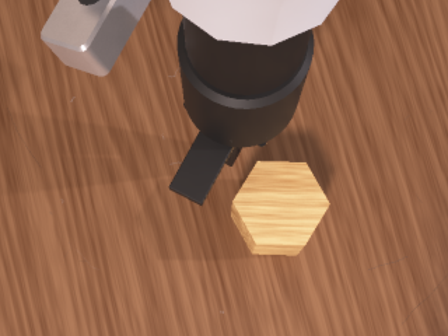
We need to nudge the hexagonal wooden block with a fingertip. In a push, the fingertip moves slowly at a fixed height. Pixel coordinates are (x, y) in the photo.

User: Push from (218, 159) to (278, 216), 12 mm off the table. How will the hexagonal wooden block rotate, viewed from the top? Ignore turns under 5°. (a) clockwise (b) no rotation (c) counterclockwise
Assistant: b
